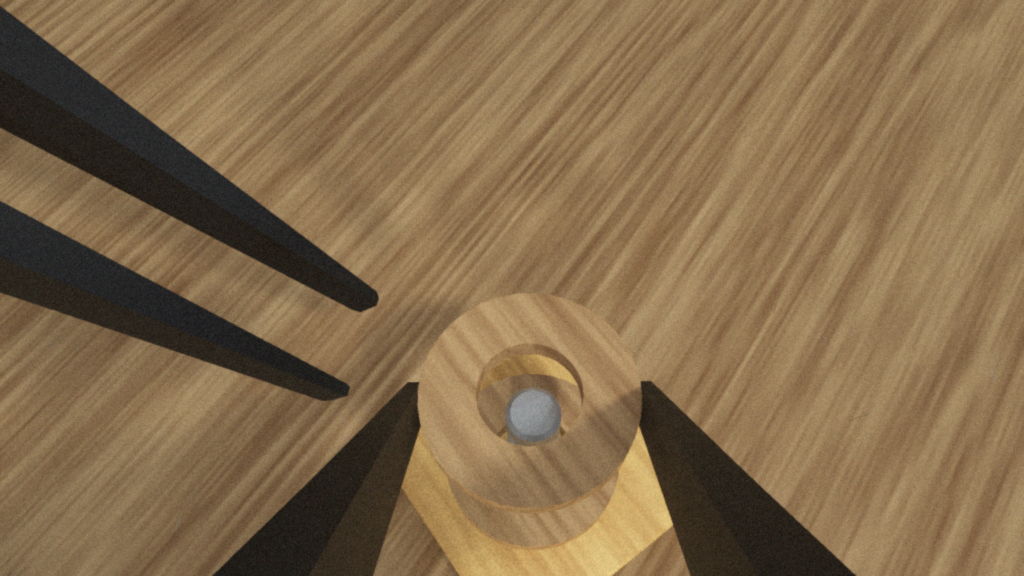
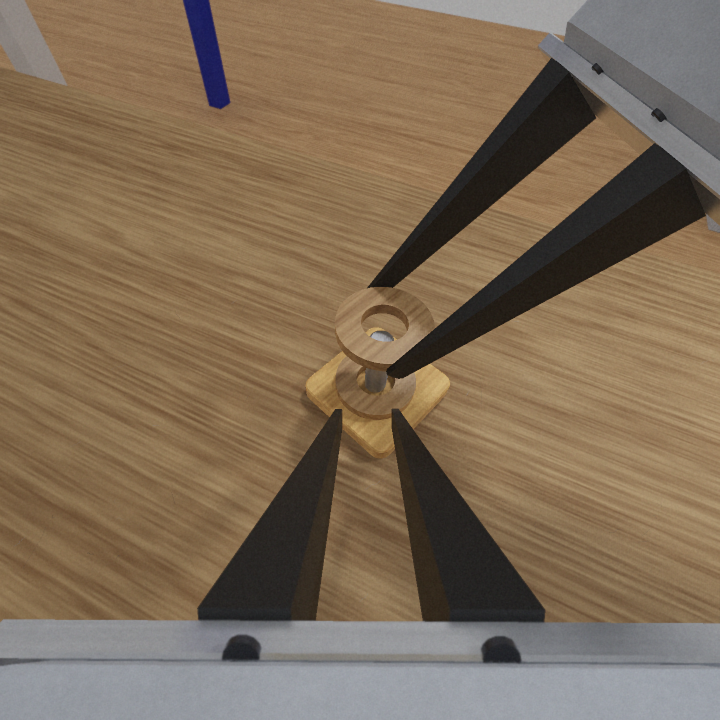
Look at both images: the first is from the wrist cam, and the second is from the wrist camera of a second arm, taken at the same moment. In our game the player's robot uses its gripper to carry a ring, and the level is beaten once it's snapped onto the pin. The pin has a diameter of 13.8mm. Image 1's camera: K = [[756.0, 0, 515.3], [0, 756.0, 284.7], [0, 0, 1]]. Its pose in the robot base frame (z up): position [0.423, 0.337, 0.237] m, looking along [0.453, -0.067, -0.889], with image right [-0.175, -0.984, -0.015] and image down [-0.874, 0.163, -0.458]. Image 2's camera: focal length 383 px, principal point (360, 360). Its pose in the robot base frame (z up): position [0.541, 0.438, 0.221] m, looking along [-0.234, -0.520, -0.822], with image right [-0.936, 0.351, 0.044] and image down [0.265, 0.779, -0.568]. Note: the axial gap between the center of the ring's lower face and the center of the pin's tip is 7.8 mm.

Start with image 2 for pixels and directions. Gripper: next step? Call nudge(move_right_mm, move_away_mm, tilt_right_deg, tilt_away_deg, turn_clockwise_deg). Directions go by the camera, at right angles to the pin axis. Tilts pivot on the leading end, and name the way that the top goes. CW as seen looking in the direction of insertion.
nudge(-0.4, 0.9, 0, 0, 0)
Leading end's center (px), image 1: (529, 402)
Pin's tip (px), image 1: (533, 412)
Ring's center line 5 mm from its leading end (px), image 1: (529, 395)
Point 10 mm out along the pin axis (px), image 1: (533, 399)
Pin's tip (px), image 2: (381, 338)
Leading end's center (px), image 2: (383, 330)
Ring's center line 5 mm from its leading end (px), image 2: (384, 324)
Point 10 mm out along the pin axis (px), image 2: (383, 326)
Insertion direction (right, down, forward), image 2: [-0.04, 0.57, 0.82]
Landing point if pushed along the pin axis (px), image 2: (382, 340)
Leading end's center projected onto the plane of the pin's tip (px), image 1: (529, 413)
